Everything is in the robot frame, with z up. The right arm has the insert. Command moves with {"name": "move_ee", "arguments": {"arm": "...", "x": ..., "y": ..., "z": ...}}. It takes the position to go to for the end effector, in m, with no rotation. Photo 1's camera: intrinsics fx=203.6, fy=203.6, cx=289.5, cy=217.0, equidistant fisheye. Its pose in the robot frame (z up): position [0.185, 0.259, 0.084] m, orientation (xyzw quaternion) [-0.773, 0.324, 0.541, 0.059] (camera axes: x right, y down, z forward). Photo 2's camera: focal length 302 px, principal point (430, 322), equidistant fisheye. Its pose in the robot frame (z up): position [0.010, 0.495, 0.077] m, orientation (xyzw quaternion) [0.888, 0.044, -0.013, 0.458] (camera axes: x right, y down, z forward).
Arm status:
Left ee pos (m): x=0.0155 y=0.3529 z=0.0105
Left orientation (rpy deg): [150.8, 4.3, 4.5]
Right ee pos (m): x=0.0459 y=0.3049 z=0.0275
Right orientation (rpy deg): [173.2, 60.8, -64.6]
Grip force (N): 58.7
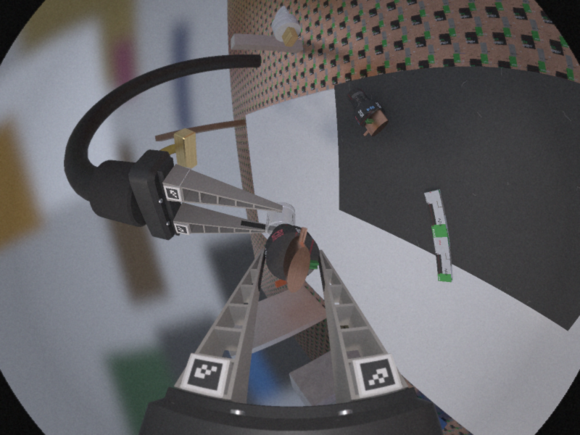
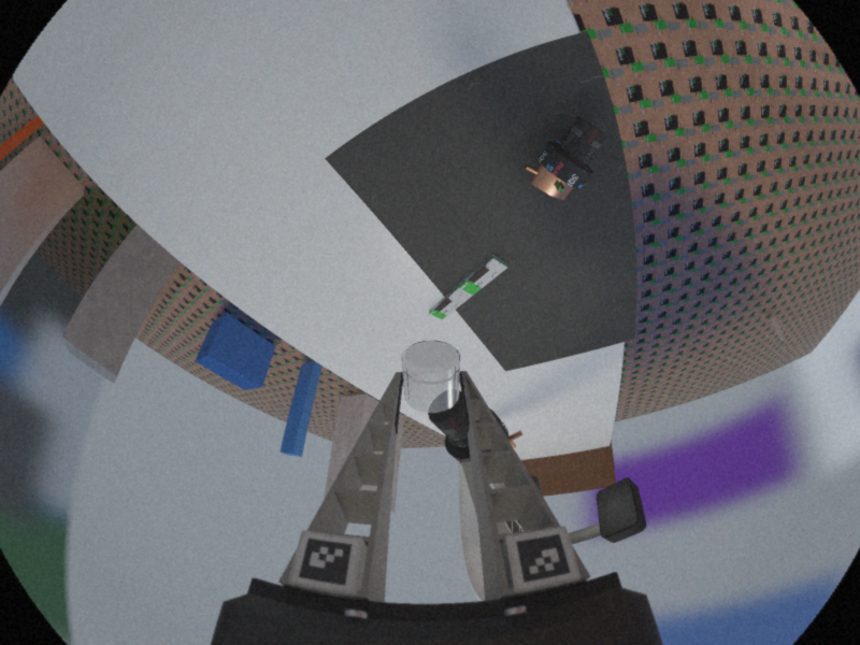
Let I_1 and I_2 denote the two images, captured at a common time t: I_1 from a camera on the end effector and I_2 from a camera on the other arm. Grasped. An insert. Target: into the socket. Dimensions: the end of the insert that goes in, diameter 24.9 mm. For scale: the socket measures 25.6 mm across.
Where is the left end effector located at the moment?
x=0.0155 y=0.3529 z=0.0105
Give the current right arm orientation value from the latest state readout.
[173.2, 60.8, -64.6]
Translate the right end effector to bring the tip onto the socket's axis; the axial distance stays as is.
{"name": "move_ee", "arguments": {"arm": "right", "x": 0.0386, "y": 0.3057, "z": 0.0306}}
